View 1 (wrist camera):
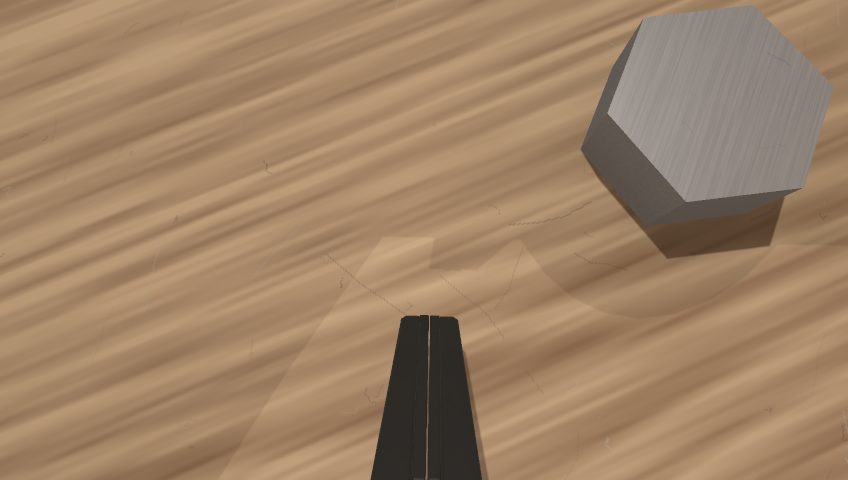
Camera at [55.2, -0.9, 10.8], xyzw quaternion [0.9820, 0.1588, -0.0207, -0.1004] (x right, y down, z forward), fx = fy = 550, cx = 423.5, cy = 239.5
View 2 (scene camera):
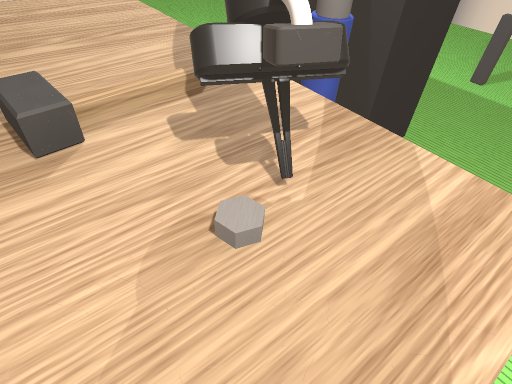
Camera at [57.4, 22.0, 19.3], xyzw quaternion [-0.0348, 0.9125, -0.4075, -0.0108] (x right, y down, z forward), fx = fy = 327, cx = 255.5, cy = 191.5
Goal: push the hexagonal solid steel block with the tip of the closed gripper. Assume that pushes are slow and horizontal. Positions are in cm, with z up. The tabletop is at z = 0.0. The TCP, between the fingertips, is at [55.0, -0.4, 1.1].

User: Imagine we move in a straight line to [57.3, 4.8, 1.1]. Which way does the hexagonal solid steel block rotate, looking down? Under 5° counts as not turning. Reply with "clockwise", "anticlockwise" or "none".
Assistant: clockwise

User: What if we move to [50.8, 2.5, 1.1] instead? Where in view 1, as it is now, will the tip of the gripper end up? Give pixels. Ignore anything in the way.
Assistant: [268, 106]

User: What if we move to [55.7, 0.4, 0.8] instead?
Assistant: [479, 296]

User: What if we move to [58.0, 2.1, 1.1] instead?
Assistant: [630, 243]
